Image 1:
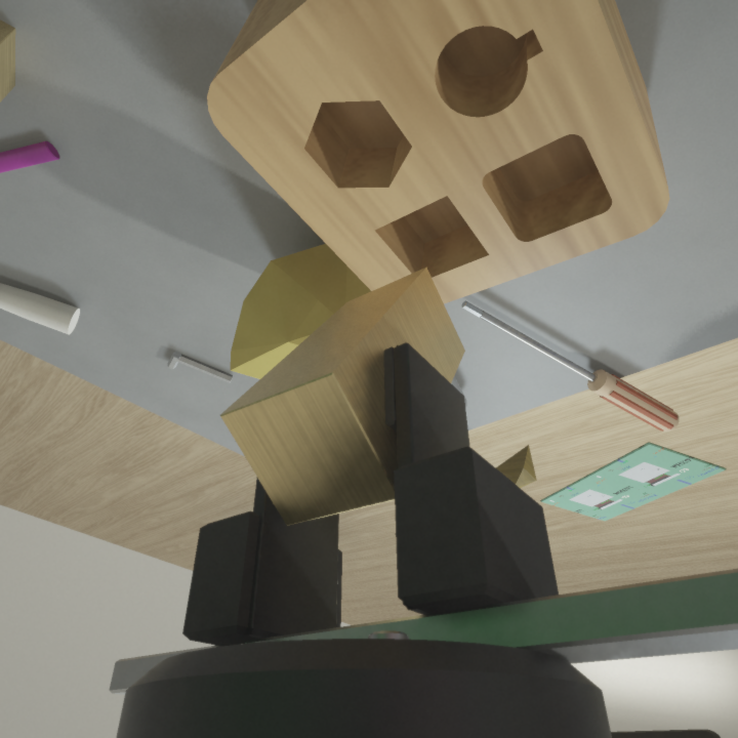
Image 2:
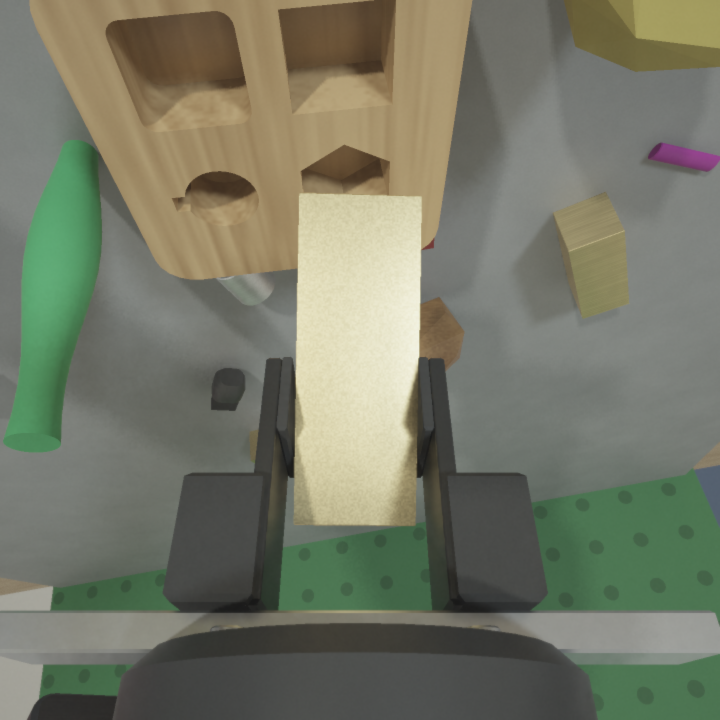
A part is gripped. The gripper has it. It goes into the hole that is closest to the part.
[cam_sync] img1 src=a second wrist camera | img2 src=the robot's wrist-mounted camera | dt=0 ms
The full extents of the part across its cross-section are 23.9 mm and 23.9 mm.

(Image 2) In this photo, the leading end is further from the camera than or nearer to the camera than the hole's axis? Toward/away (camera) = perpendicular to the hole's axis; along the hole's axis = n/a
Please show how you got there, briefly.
Image 2: leading end at (358, 210), hole at (340, 61)
Image 1: leading end at (405, 325), hole at (432, 242)
Let g be the gap along the axis, d the offset away from image 2's camera, and s the offset to the right in image 2
s ≈ -2.0 mm
In image 2 it looks 28.5 mm out along the axis: 0.54 g + 0.84 d + 0.01 s = 28.5
In image 1 it looks 21.8 mm out along the axis: 0.67 g - 0.53 d + 0.51 s = 21.8
Solving: g = 40.4 mm, d = 8.0 mm
So: Further
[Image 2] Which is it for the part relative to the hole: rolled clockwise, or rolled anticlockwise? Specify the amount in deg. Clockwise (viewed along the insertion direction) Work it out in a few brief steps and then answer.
Across its leading end, its midline runs from (302, 208) to (413, 211)
Matched to the hole, that would run from (303, 209) to (413, 211)
So it's rolled about 2° clockwise
So: 2° clockwise
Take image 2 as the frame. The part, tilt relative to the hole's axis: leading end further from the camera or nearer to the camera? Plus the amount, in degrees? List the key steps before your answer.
If it were straight, the part would be seen about 46° from end-on
It's seen about 75° from end-on
Its tail end leans 75 - 46 = 29° further from the camera, so its leading end points nearer to the camera
So: 29° nearer
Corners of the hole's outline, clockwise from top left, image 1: (374, 230), (447, 195), (489, 255), (419, 282)
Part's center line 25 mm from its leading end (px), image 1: (377, 362)
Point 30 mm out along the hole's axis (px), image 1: (422, 315)
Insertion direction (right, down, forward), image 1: [0.15, -0.82, 0.55]
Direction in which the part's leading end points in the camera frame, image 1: [0.31, -0.41, 0.85]
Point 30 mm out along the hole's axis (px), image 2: (356, 145)
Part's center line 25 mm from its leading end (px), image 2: (356, 325)
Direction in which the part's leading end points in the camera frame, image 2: [0.02, -1.00, -0.01]
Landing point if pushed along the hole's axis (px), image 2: (337, 93)
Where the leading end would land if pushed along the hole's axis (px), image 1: (420, 223)
